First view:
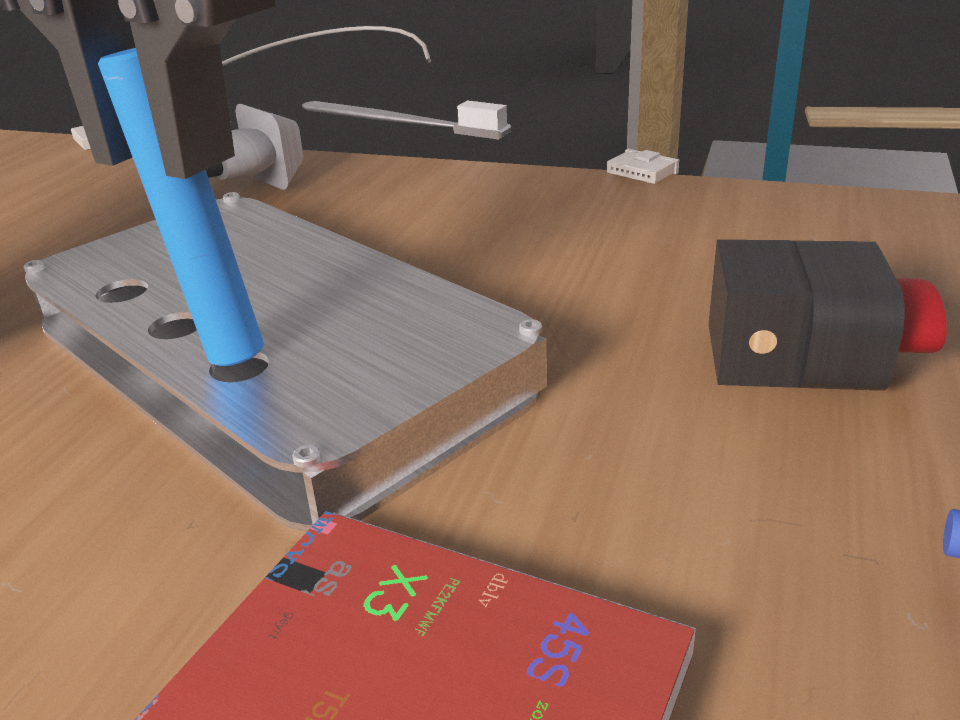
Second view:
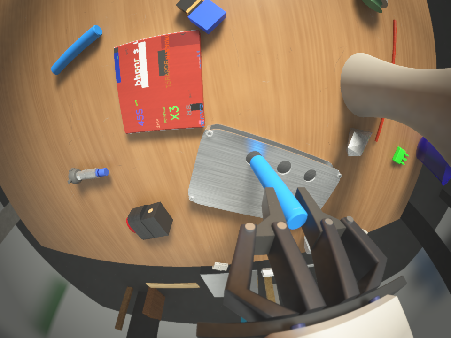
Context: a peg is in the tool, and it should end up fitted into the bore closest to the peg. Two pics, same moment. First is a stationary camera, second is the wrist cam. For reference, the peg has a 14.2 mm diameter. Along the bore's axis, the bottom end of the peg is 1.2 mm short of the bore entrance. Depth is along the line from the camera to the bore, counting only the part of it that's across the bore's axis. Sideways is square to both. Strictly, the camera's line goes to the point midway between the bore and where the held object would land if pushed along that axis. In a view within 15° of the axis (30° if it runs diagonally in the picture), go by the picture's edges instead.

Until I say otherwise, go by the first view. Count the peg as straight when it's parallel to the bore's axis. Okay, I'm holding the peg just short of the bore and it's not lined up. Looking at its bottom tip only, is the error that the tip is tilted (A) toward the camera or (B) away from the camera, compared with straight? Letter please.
A

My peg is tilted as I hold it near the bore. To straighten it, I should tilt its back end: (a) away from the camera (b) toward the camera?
b
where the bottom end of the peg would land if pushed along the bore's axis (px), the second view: (256, 161)

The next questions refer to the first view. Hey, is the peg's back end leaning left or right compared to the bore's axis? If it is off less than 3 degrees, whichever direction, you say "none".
left

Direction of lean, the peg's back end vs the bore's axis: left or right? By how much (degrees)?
left, 6 degrees
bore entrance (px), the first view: (239, 366)
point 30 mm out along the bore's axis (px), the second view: (260, 176)
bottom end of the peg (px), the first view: (237, 353)
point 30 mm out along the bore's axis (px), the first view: (214, 256)

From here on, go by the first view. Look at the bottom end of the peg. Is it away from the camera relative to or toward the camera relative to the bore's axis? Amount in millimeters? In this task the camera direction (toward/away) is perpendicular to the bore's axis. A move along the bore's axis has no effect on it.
away, 4.0 mm

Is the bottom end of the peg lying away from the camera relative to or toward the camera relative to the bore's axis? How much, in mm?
away, 4.0 mm
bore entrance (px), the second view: (254, 158)
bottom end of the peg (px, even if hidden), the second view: (257, 162)
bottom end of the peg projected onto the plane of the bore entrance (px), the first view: (238, 358)
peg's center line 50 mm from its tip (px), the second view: (281, 196)
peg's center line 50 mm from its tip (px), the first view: (168, 159)
